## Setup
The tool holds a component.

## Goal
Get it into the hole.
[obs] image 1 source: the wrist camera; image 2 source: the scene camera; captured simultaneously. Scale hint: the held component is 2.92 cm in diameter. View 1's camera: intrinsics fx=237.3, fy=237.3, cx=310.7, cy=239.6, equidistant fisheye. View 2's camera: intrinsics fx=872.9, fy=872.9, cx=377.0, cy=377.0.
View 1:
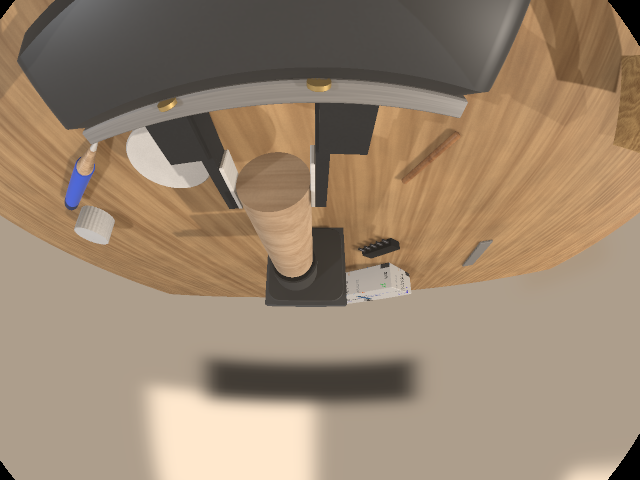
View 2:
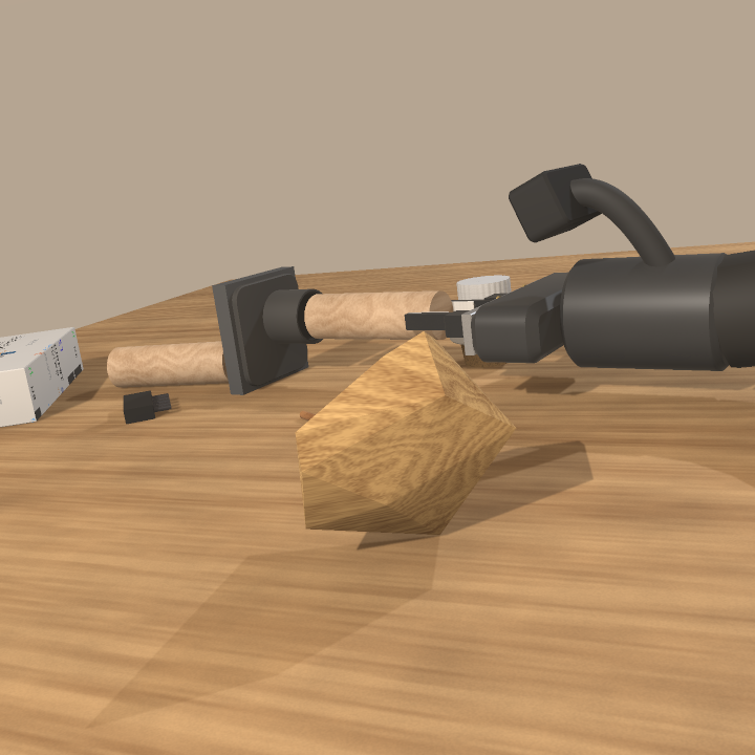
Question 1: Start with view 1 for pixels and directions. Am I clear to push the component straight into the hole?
Yes. It's lined up and straight, so push it straight in.
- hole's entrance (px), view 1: (293, 259)
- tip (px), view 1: (292, 258)
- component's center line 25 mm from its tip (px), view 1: (289, 245)
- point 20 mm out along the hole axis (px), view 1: (290, 250)
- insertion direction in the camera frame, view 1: [0.01, 0.39, 0.92]
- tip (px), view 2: (318, 316)
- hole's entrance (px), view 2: (313, 316)
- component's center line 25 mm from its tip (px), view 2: (349, 316)
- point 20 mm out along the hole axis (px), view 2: (338, 316)
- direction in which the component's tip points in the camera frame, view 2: [-0.83, -0.03, 0.56]
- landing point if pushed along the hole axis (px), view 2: (313, 316)
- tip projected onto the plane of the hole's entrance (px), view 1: (293, 259)
